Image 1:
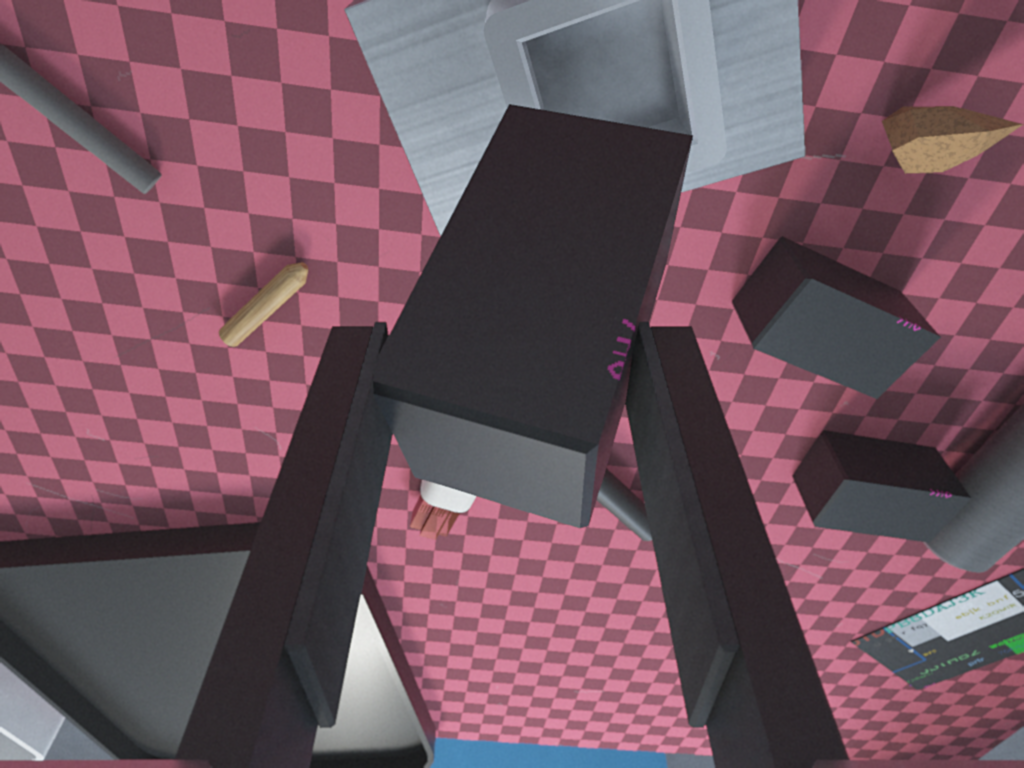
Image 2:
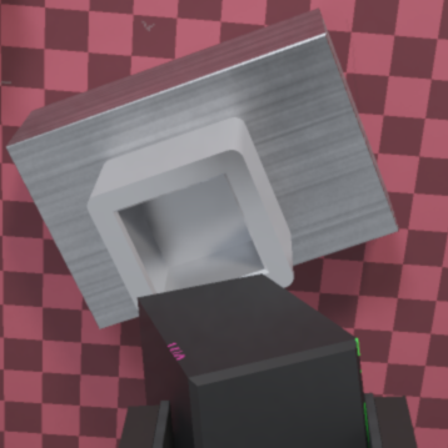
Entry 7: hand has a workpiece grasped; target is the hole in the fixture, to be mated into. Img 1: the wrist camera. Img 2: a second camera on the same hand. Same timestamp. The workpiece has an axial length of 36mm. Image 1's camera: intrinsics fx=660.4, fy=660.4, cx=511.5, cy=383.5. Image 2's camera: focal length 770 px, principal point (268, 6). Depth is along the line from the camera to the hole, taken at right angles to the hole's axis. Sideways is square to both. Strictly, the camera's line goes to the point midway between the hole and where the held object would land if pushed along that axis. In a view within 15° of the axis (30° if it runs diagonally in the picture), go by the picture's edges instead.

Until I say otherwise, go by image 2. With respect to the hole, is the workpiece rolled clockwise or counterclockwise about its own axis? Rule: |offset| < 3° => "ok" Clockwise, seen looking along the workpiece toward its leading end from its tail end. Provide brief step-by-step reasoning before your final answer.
Across its leading end, its midline runs from (147, 362) to (262, 337)
Matched to the hole, that would run from (152, 381) to (258, 319)
So it's rolled about 18° clockwise
Final answer: clockwise
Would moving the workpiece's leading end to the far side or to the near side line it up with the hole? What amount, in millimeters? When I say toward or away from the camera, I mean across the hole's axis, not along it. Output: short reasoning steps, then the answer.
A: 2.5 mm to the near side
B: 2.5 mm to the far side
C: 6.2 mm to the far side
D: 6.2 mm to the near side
Image 2: leading end at (206, 349), hole at (191, 242)
Image 1: leading end at (596, 186), hole at (611, 94)
Let g be the gap along the axis, d the offset away from image 2's camera, and s the offset to the right in image 2
s ≈ 4.7 mm
In image 2 it looks 14.7 mm out along the axis: 0.55 g + 0.84 d - 0.02 s = 14.7
In image 1 it looks 8.1 mm out along the axis: 0.29 g - 0.76 d - 0.58 s = 8.1
Solving: g = 30.7 mm, d = -2.5 mm
Final answer: B
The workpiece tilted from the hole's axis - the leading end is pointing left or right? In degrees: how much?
15° left
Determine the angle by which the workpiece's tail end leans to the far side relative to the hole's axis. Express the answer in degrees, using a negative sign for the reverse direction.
-25
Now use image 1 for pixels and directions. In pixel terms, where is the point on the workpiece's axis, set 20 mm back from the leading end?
(542, 324)
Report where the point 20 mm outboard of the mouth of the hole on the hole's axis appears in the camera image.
(629, 139)
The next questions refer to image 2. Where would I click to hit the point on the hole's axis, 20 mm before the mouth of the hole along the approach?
(180, 312)
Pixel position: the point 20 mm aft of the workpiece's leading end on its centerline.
(244, 398)
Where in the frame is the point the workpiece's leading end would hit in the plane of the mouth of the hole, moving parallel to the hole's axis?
(218, 233)
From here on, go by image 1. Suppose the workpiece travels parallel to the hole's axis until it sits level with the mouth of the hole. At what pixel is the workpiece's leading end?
(576, 105)
